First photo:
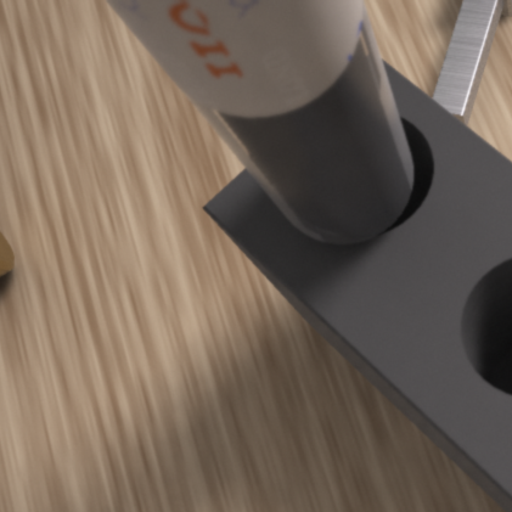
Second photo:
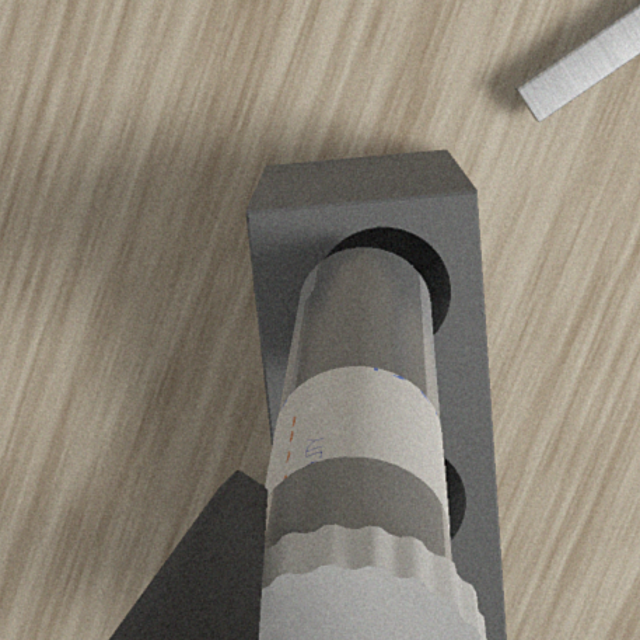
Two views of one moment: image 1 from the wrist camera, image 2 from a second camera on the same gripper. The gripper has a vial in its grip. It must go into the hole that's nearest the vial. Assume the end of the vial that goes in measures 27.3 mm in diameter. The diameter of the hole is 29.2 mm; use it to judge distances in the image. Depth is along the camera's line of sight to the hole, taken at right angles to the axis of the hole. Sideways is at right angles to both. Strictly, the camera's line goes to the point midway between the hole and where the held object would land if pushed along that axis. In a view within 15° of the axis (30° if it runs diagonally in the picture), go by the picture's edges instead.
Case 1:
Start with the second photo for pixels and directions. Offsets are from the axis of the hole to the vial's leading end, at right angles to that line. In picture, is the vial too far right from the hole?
No
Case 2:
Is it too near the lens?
No
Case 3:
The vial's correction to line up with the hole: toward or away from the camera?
Toward
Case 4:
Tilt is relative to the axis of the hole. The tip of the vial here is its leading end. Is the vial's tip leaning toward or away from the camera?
It's leaning toward the camera.
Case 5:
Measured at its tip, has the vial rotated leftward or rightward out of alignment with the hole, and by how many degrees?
Rightward, 4°
